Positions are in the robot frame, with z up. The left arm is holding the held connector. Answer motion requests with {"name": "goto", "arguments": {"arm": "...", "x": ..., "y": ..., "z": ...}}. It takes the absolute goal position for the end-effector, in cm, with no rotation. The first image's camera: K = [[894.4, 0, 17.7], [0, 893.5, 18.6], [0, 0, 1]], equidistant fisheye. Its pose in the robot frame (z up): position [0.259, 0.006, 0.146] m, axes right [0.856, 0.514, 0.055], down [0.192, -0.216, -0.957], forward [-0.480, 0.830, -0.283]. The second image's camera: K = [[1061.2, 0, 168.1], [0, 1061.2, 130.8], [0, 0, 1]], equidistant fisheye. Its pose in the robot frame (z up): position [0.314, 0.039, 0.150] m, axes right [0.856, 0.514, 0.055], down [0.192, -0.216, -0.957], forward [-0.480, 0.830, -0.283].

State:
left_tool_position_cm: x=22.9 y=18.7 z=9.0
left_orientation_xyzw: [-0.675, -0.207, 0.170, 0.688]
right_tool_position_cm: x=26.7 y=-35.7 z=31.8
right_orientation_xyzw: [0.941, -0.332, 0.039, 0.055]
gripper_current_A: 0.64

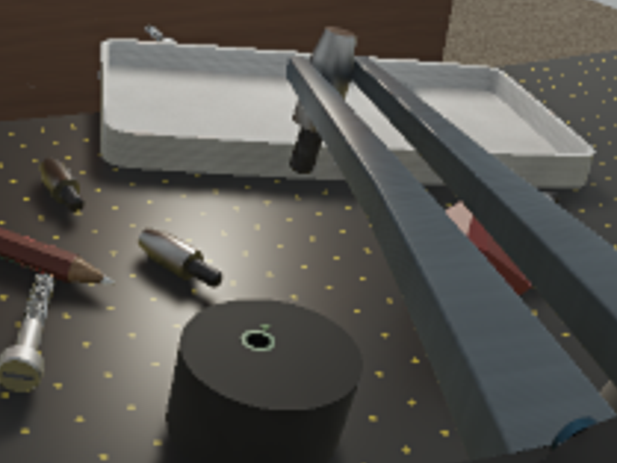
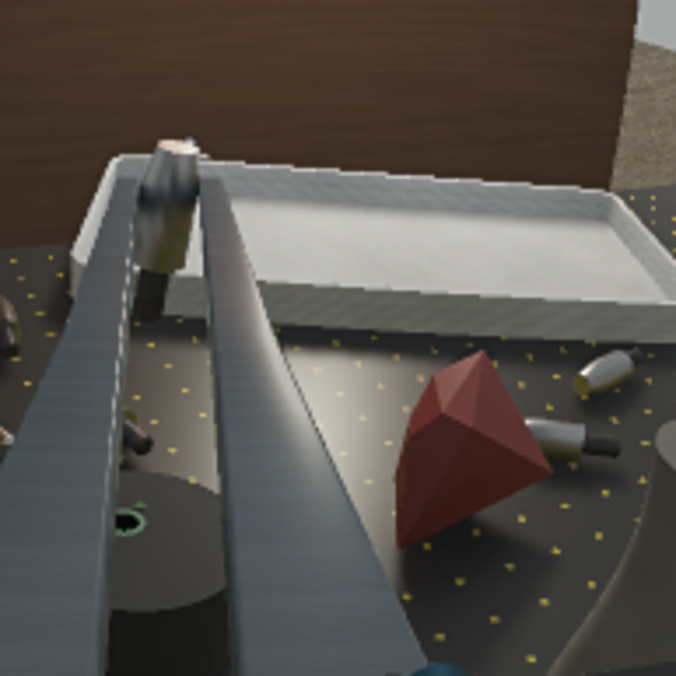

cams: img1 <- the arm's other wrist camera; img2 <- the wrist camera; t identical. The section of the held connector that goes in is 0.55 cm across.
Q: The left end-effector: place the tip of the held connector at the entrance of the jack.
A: {"name": "goto", "arguments": {"arm": "left", "x": 22.8, "y": 18.4, "z": 4.7}}
